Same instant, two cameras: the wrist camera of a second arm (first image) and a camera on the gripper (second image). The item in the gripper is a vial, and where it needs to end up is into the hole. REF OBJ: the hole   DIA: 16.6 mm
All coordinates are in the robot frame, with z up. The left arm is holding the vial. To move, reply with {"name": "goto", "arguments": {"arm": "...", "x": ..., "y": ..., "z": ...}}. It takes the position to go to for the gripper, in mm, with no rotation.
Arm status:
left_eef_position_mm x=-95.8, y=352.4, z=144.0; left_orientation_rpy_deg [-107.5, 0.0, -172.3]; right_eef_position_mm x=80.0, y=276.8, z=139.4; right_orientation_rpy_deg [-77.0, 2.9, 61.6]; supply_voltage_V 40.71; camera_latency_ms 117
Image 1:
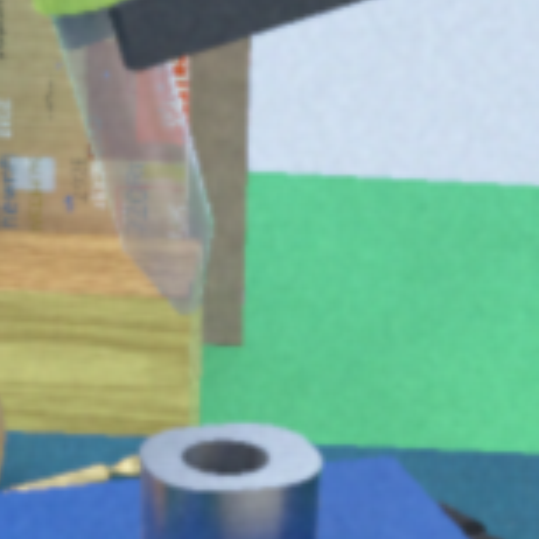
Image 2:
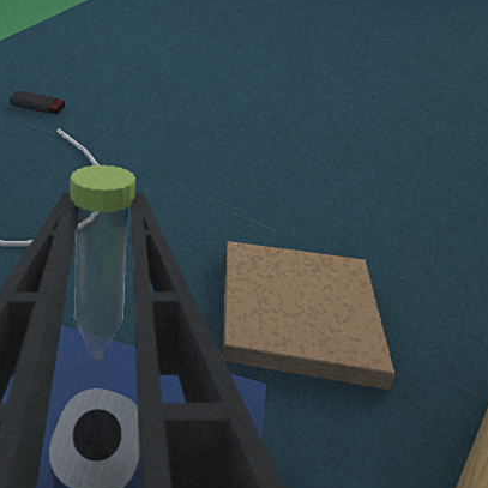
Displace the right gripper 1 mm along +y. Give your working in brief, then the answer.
Now at x=80.0, y=276.8, z=139.4
Move by x=0.0, y=1.0, z=0.0
x: 80.0 + 0.0 = 80.0
y: 276.8 + 1.0 = 277.8
z: 139.4 + 0.0 = 139.4
Final answer: {"name": "goto", "arguments": {"arm": "right", "x": 80.0, "y": 277.8, "z": 139.4}}
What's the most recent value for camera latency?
117 ms
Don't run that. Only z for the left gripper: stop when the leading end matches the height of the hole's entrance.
{"name": "goto", "arguments": {"arm": "left", "x": -95.8, "y": 352.4, "z": 114.5}}
